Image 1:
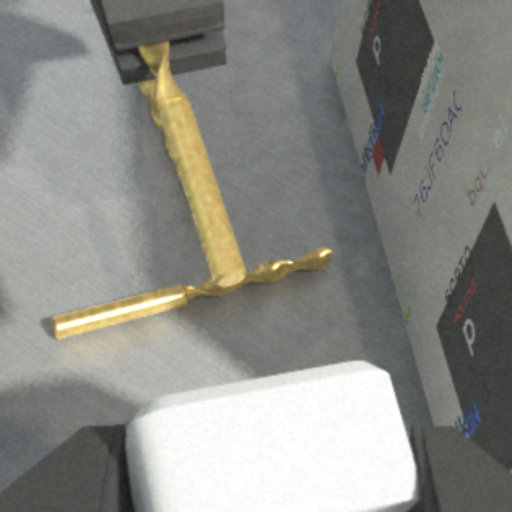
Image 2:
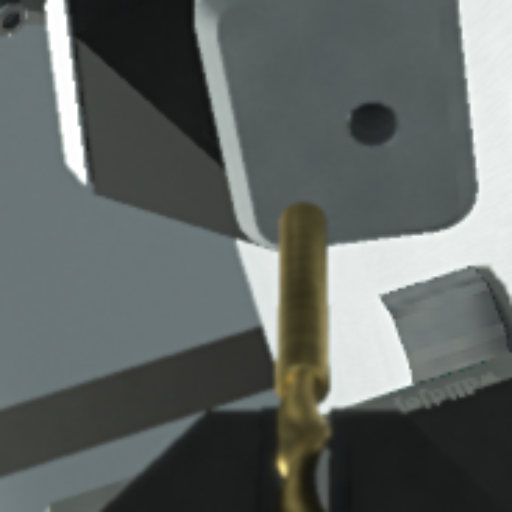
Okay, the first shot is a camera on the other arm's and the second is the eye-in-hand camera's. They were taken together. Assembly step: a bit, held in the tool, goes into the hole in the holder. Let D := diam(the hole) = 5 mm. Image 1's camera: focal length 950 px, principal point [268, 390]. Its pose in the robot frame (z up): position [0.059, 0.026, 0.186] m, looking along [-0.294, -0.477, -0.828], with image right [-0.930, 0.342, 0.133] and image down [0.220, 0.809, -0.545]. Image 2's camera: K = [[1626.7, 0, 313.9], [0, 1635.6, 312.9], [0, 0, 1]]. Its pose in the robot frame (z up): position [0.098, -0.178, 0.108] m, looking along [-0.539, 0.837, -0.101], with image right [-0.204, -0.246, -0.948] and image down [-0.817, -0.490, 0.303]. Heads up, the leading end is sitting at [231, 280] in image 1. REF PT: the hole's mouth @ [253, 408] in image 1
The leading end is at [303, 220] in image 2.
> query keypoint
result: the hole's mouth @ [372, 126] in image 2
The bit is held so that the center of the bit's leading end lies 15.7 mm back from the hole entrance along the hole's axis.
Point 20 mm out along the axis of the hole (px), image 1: [219, 273]
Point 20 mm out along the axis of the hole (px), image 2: [379, 239]
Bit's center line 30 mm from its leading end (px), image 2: [303, 413]
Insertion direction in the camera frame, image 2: [0.00, -0.60, 0.80]
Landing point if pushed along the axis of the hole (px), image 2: [303, 133]
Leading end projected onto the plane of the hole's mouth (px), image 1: [259, 393]
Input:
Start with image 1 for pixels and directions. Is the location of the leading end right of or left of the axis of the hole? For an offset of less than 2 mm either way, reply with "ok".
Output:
ok
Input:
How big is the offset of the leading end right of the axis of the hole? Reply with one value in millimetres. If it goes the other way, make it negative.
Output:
+1.3
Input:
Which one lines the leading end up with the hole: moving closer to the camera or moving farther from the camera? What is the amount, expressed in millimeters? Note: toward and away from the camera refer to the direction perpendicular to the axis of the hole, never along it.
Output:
Farther, 6.9 mm
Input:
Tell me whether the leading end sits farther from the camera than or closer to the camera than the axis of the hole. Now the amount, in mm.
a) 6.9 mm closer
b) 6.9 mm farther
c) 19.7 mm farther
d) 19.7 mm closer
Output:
a
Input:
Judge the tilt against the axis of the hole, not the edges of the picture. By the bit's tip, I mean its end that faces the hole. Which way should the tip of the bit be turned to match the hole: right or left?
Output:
Left
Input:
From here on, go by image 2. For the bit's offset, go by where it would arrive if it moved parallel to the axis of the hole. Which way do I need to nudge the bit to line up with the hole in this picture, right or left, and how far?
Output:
Right, 7.0 mm
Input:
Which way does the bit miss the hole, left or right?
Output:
left
